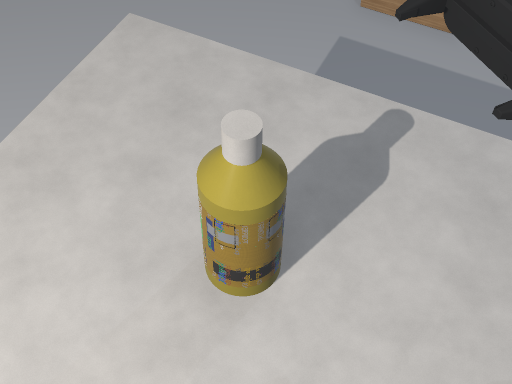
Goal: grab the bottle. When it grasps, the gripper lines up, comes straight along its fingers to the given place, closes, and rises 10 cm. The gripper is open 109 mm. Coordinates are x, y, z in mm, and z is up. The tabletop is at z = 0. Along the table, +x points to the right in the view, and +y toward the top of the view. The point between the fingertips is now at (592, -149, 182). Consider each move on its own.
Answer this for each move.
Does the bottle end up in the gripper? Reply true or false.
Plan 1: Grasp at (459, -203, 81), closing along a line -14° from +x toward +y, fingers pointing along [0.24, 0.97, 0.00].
true
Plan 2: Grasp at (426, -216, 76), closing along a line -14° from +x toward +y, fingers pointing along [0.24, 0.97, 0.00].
false
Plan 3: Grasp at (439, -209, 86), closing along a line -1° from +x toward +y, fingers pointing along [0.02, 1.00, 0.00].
true
